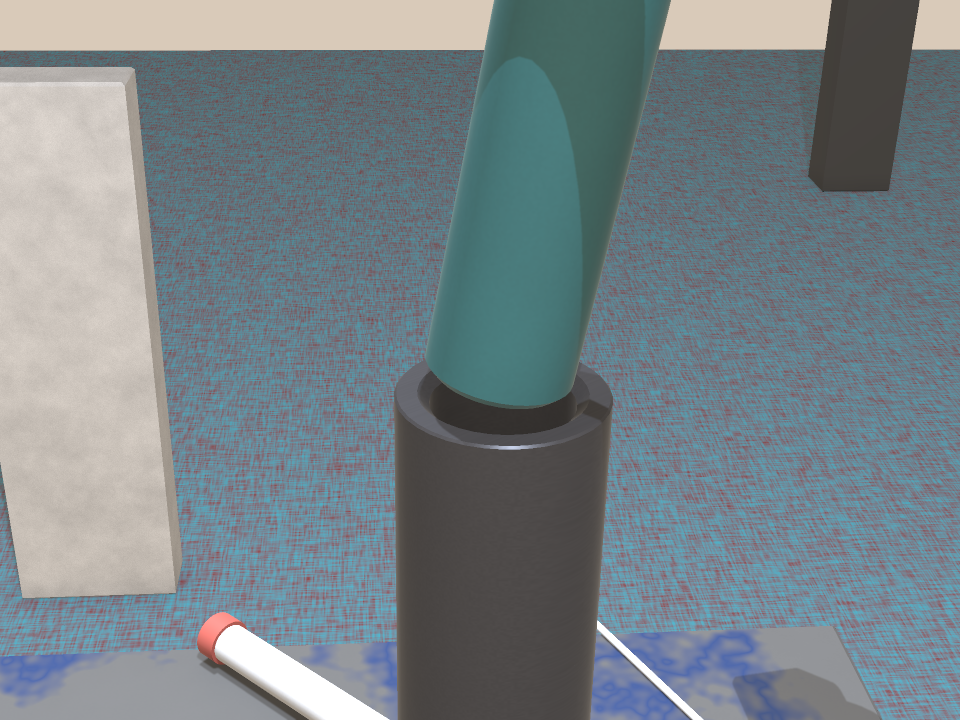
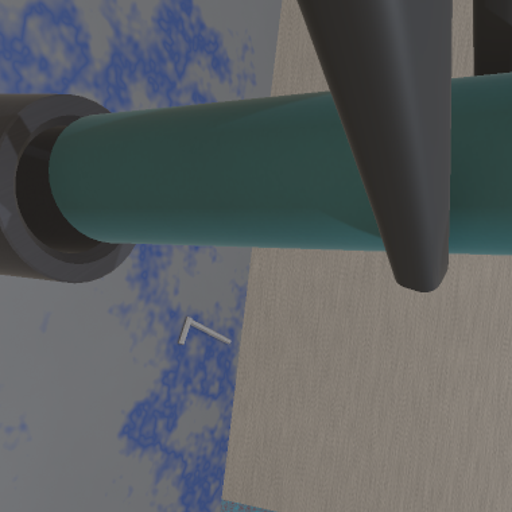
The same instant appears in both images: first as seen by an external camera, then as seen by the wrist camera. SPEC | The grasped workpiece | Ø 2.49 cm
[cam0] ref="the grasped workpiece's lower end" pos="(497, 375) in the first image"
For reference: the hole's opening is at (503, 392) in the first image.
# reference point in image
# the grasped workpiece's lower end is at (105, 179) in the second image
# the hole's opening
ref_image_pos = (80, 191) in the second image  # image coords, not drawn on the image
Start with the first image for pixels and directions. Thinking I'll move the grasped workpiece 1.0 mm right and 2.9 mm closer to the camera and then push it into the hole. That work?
Not yet. That move goes the wrong way. Swing the grasped workpiece's rear end 10° left, pivoting on its tip. Shift the grasped workpiece 1.0 mm right and 2.9 mm farther from the camera. Then guide it straight in.

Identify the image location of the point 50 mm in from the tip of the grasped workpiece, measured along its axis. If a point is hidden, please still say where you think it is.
(563, 83)

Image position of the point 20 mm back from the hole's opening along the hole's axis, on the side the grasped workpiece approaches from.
(506, 283)

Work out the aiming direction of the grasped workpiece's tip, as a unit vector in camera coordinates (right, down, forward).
[-0.19, 0.87, 0.45]

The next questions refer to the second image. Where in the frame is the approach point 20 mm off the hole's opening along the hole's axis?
(160, 196)

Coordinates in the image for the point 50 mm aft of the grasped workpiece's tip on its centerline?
(295, 173)

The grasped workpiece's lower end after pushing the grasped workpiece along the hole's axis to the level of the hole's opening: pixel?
(87, 178)

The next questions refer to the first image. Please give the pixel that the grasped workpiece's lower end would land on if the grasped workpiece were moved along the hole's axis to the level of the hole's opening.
(497, 400)

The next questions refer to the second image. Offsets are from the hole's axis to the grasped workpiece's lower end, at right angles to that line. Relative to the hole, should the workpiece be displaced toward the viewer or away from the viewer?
Toward the viewer

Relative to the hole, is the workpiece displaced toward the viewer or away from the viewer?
Away from the viewer
